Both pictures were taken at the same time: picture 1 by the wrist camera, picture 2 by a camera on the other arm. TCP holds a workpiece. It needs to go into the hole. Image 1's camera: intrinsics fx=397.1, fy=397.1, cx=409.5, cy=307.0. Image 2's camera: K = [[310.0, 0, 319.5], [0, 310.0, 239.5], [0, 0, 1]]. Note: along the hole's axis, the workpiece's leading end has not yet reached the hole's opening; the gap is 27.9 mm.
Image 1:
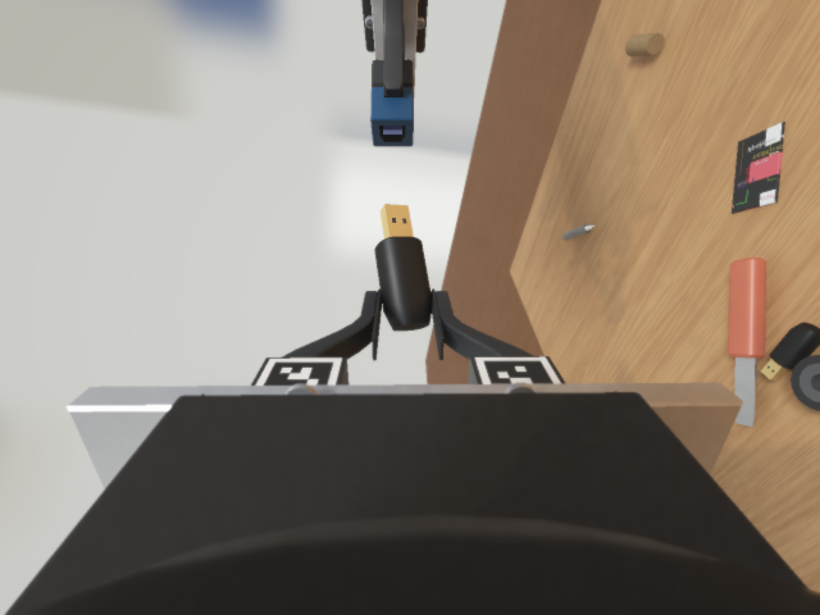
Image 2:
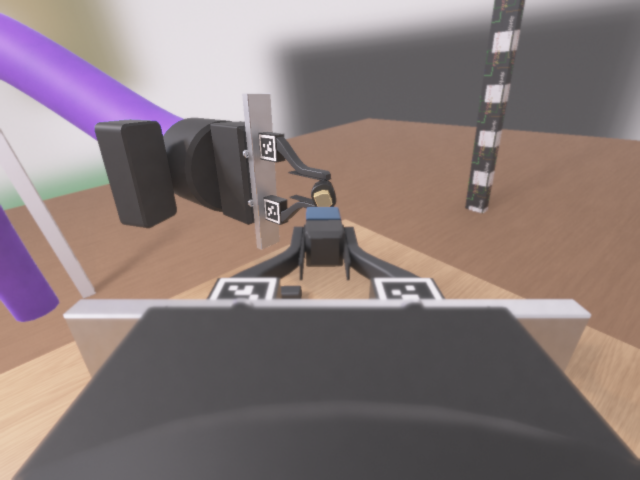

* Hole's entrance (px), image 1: (392, 134)
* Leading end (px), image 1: (392, 209)
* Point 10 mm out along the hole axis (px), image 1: (392, 159)
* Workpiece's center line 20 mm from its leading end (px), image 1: (401, 268)
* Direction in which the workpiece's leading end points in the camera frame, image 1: [-0.15, -0.96, 0.24]
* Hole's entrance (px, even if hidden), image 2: (322, 222)
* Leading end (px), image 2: (323, 201)
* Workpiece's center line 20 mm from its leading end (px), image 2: (323, 195)
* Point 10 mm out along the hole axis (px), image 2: (321, 214)
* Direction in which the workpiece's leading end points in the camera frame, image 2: [-0.02, 0.29, -0.96]
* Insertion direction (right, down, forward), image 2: [0.02, 0.43, -0.90]
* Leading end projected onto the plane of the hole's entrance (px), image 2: (325, 222)
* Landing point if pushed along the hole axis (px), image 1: (392, 136)
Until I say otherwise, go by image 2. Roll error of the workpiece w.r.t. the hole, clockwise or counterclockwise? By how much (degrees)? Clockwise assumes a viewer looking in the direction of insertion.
22° clockwise
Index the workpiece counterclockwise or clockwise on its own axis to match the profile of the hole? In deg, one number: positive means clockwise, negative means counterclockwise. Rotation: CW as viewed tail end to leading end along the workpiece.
-22
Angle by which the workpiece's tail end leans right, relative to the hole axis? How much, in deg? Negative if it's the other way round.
2
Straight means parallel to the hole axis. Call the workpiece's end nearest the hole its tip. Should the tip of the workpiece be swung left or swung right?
It should be swung right.
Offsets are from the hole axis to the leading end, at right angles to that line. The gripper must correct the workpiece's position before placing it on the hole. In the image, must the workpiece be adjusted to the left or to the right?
To the left
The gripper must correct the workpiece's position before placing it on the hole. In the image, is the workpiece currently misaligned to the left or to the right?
To the right
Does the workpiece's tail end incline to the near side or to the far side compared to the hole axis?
Far side
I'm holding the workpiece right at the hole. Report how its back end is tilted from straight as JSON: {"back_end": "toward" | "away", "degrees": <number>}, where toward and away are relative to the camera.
{"back_end": "away", "degrees": 9}
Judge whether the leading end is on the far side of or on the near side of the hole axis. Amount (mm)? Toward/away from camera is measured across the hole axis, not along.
0 mm
